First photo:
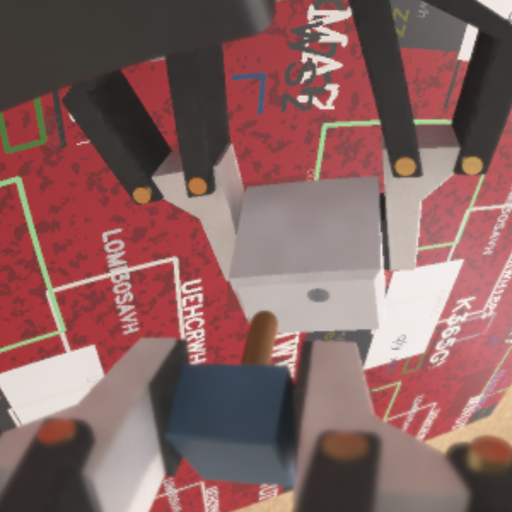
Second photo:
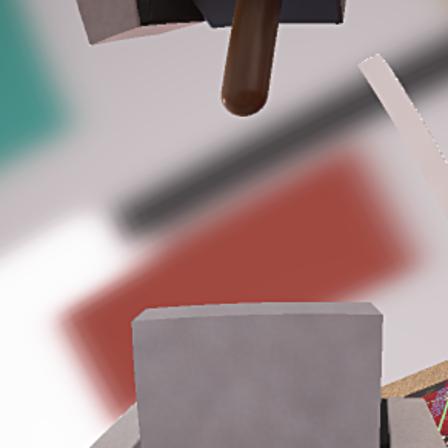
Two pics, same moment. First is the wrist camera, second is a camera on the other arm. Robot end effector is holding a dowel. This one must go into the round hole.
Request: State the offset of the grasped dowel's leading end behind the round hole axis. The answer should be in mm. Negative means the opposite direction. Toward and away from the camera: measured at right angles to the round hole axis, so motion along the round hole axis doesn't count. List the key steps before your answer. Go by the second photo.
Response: The second photo: tip at (241, 115), round hole at (242, 303)
The first photo: tip at (267, 313), round hole at (318, 295)
Let g be the gap along the axis, d the offset away from the second photo's camera, and s the offset to the right in the second photo
s ≈ -0.8 mm
In the second photo it looks 20.4 mm out along the axis: 1.0 g - 0.02 d = 20.4
In the first photo it looks 3.7 mm out along the axis: 0.8 g + 0.54 d + 0.26 s = 3.7
Solving: g = 20.0 mm, d = -22.3 mm
Final answer: -22.3

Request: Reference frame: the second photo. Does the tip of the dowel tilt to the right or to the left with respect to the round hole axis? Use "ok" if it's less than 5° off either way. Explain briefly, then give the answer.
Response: Tip at (241, 115)
10 mm back along its center line: (253, 35)
If it were straight, that would be at (248, 39)
The difference has a component of 4.5 px to the right
At about 9.46 px/mm, that's 4.5 / 9.46 = 0.5 mm
Its back end leans asin(0.5 / 10) = 3° that way, so its tip points to the left
Final answer: ok

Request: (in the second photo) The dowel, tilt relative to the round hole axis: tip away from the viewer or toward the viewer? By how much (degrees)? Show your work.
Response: Tip at (241, 115)
10 mm back along its center line: (253, 35)
If it were straight, that would be at (248, 39)
The difference has a component of 4.2 px toward the viewer
At about 4.59 px/mm, that's 4.2 / 4.59 = 0.9 mm
Its back end leans asin(0.9 / 10) = 5° that way, so its tip points away from the viewer
Final answer: away, 5°
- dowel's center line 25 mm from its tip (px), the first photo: (238, 440)
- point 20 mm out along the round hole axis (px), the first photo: (313, 371)
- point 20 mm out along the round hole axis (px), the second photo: (245, 173)
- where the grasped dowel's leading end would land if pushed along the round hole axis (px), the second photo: (235, 300)
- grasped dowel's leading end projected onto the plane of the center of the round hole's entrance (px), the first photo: (277, 232)
